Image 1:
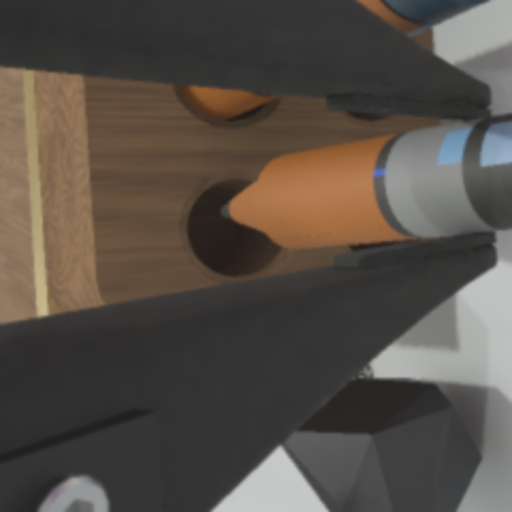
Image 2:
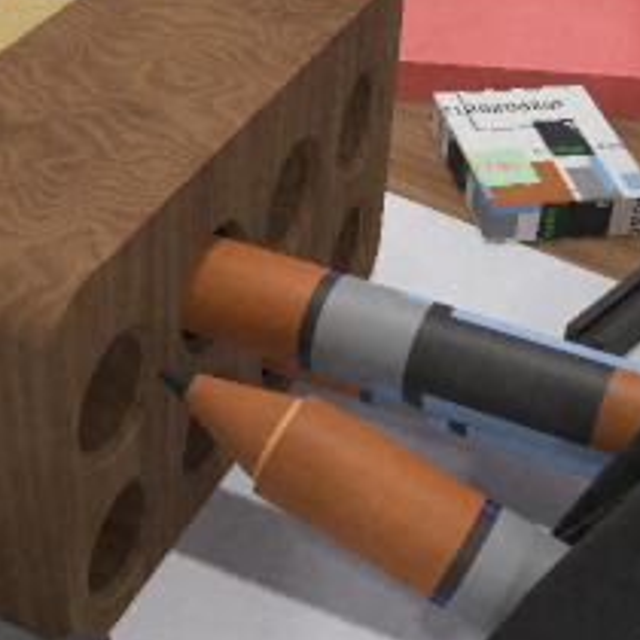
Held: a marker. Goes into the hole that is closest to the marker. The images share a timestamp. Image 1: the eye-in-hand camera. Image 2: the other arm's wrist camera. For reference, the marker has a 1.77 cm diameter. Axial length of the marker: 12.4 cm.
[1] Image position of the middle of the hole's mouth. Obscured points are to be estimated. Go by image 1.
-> (241, 227)

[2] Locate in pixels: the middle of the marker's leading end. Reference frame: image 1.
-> (224, 211)

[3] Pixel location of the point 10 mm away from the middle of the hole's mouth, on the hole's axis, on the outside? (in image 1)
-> (258, 224)

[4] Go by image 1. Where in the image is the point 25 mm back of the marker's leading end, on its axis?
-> (306, 200)

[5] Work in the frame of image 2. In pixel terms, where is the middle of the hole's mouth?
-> (119, 395)

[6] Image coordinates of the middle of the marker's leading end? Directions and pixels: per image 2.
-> (161, 370)

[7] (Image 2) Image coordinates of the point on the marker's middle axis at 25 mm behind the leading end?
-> (299, 453)

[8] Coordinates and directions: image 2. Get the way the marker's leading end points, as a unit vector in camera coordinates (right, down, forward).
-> [-0.85, -0.50, 0.19]

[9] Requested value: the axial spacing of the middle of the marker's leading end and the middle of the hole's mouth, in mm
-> 6.0

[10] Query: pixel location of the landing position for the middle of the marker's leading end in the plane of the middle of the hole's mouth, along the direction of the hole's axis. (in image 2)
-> (128, 359)

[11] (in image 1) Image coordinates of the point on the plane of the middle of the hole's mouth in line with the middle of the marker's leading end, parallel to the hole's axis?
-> (214, 213)

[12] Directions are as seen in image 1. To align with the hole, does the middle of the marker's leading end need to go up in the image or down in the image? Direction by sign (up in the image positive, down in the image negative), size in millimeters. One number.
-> -3.8

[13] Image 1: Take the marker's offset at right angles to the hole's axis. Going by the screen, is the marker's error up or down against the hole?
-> The error is up on the screen.

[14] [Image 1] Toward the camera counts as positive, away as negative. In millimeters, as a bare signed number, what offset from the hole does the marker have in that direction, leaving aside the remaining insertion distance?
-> 4.7

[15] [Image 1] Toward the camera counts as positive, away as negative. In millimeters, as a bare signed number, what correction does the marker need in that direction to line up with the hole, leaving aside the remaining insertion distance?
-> -4.7

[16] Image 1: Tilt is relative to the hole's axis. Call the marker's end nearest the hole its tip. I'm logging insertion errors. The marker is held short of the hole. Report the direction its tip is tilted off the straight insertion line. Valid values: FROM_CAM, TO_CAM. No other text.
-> TO_CAM

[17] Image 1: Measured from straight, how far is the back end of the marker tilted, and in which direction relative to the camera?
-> 16°, away from the camera

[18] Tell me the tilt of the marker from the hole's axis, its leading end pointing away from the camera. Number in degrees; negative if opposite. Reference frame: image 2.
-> -11

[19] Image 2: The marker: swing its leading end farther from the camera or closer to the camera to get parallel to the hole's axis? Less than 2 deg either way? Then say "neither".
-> farther
